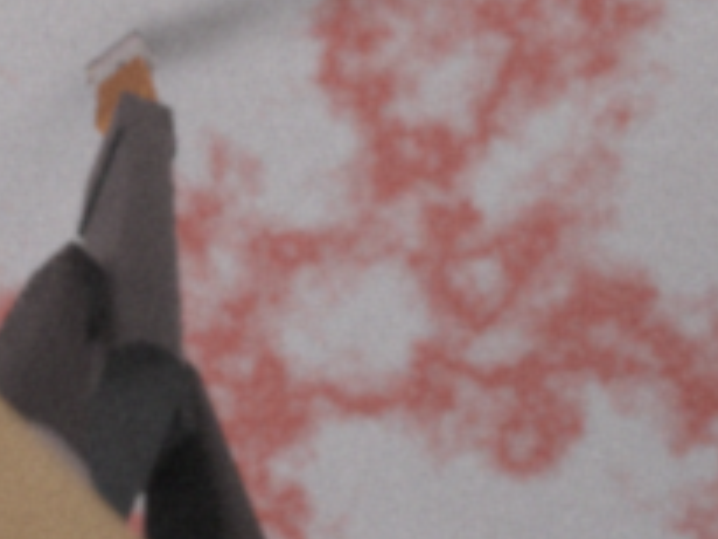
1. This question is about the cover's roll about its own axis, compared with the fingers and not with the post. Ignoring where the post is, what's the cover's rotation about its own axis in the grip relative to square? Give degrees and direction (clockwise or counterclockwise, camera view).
27° counterclockwise
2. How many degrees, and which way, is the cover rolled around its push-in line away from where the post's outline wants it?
32° counterclockwise.
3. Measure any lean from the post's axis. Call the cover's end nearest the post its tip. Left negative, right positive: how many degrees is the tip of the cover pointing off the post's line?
2°
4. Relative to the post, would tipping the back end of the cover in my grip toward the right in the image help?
Yes
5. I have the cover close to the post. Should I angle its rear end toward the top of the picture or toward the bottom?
Top
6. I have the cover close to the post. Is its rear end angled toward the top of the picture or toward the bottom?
Bottom
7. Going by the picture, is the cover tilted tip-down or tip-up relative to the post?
tip-up
